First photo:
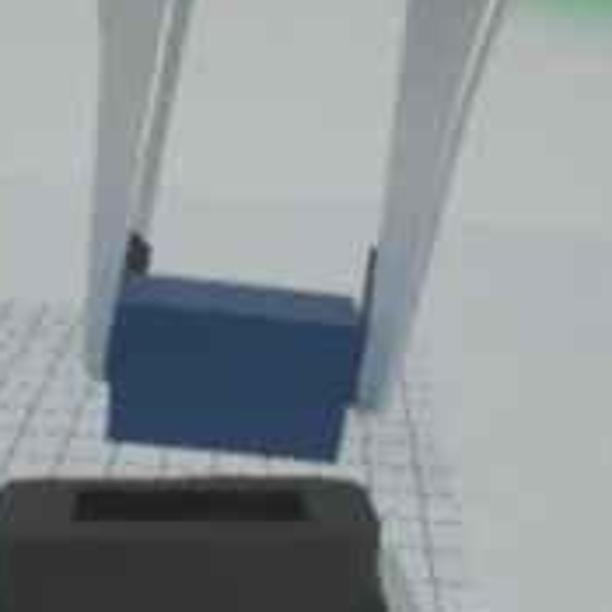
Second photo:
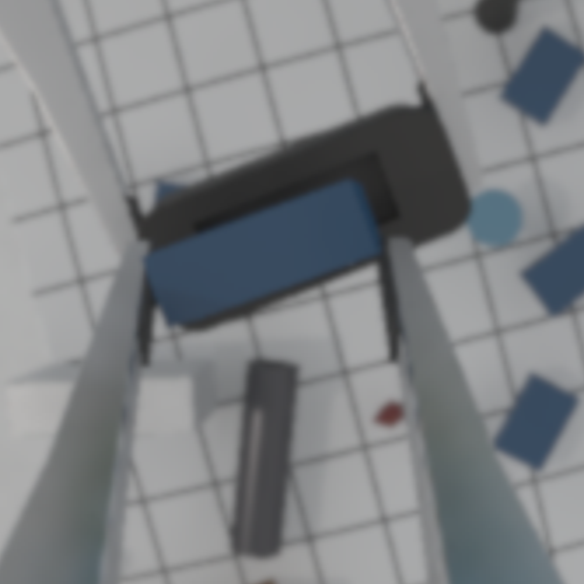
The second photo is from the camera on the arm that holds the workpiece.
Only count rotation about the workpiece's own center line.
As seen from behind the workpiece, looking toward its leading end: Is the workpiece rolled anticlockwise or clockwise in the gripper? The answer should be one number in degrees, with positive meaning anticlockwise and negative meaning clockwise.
+19
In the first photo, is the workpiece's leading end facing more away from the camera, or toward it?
Away
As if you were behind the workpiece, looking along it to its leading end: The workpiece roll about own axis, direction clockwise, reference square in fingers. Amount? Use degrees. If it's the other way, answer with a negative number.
-19
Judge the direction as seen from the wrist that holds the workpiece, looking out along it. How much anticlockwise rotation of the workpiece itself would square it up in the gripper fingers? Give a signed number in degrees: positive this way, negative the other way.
-19
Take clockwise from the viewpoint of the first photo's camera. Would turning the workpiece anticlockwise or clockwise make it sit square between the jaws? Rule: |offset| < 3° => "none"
Clockwise
